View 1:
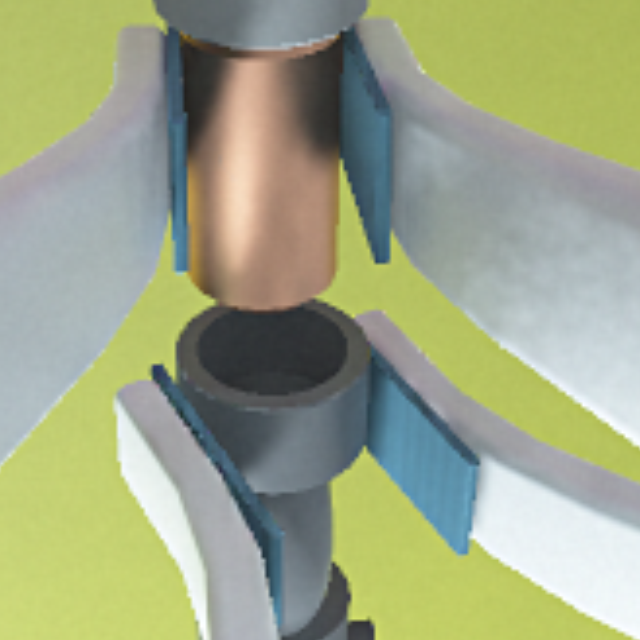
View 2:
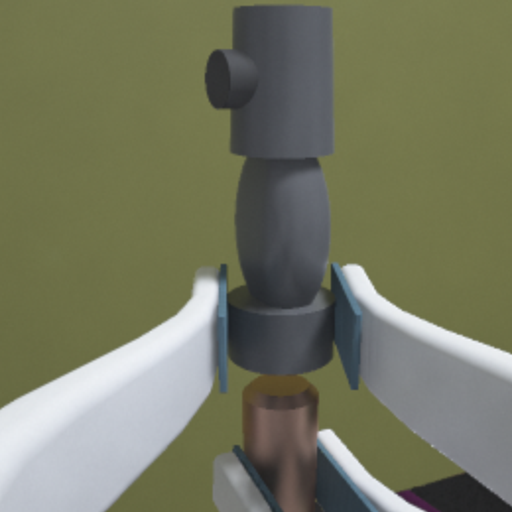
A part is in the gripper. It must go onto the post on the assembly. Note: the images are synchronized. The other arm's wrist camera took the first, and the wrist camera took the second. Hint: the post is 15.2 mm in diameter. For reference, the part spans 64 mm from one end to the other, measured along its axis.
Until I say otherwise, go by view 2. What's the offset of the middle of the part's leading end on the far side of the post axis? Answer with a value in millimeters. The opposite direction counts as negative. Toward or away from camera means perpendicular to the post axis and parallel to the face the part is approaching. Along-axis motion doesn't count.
-2.1
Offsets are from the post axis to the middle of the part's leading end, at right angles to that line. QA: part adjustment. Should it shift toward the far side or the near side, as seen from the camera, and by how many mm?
Far side, 2.1 mm
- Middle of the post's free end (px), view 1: [262, 281]
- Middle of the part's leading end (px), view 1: [272, 347]
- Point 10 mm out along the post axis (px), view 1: [262, 356]
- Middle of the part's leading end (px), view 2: [280, 354]
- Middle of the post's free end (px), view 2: [280, 383]
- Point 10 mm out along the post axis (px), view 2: [280, 337]
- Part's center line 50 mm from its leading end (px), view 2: [282, 88]
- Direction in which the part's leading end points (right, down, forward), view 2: [0.00, 0.97, 0.25]
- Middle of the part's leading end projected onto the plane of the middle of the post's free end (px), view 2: [280, 388]
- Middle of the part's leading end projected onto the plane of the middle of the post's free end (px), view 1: [272, 291]
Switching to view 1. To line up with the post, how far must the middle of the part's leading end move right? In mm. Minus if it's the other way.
-1.0
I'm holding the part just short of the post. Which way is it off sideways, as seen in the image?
Right.
